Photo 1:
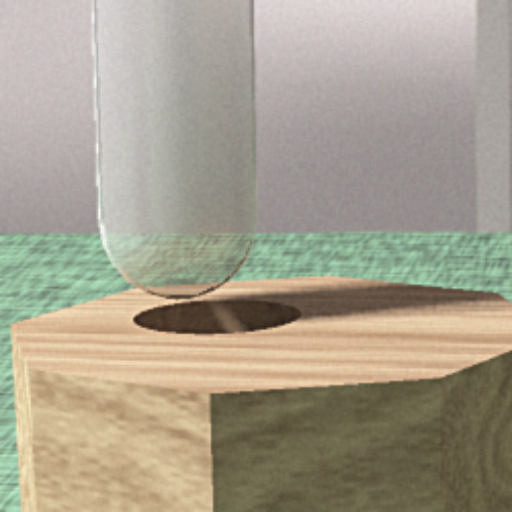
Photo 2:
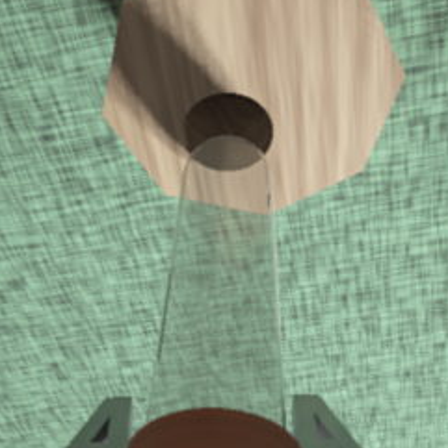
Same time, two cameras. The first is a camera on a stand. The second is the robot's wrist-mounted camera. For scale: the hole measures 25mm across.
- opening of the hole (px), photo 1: [217, 316]
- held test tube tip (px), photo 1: [179, 297]
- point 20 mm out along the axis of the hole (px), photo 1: [212, 181]
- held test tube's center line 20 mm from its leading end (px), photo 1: [176, 161]
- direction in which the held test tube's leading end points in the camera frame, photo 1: [0.02, 0.97, 0.25]
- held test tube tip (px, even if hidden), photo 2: [228, 157]
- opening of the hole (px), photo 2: [227, 133]
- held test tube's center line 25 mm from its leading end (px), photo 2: [225, 213]
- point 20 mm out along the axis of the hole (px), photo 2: [229, 175]
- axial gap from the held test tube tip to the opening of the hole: 2.7 mm
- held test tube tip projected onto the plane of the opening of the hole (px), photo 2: [227, 151]
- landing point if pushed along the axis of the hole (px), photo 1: [180, 314]

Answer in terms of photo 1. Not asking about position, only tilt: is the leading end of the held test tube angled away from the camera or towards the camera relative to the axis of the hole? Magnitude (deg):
2.2 degrees towards

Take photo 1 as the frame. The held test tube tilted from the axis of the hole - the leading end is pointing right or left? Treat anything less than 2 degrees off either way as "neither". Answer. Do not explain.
neither

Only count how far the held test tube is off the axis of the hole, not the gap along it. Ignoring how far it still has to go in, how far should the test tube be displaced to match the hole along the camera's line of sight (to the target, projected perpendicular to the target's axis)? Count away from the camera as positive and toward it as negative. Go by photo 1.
-2.2 mm
